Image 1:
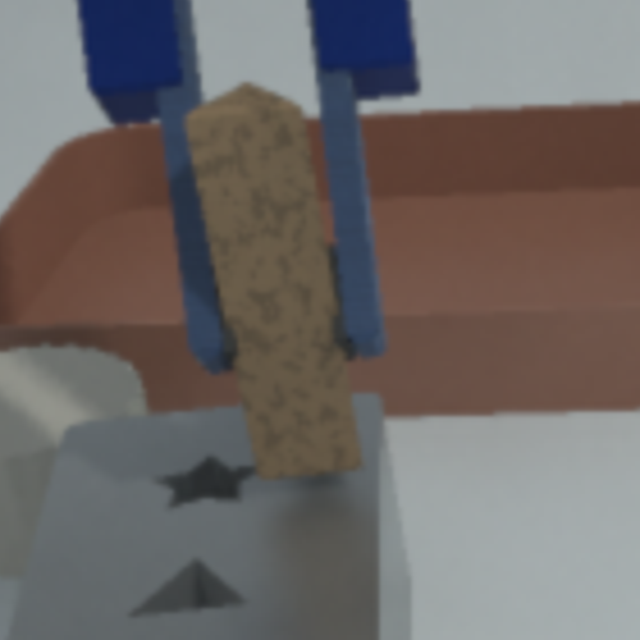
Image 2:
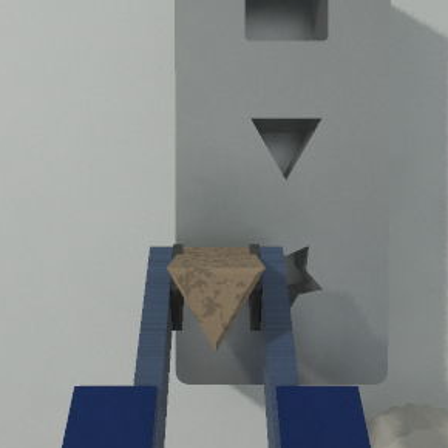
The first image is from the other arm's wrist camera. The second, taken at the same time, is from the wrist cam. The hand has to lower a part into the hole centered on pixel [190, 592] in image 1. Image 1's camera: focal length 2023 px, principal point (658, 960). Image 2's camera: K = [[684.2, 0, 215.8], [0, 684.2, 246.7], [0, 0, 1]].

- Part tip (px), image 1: (312, 465)
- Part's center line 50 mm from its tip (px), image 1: (259, 177)
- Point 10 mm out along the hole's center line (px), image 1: (177, 538)
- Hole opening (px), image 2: (286, 139)
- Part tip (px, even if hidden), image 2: (216, 265)
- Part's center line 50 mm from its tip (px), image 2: (216, 288)
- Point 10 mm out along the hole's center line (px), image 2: (290, 134)
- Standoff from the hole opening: 2.8 mm
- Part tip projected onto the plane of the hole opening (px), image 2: (216, 265)
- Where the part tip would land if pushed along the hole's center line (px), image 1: (315, 479)

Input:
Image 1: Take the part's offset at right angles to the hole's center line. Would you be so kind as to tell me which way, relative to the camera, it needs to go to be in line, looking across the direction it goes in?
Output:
Toward the camera

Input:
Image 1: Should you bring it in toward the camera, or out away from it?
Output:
In toward the camera

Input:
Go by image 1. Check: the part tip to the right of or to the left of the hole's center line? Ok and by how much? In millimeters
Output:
Right, 24.6 mm

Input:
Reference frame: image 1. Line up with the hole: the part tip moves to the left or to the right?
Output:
Left

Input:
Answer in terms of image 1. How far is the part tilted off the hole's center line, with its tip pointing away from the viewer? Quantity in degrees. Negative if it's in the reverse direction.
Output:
-2

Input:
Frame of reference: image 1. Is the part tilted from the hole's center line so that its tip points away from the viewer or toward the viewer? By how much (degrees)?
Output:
Toward, 2 deg

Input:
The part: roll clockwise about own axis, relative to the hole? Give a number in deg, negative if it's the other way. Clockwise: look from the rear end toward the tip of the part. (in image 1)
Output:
0
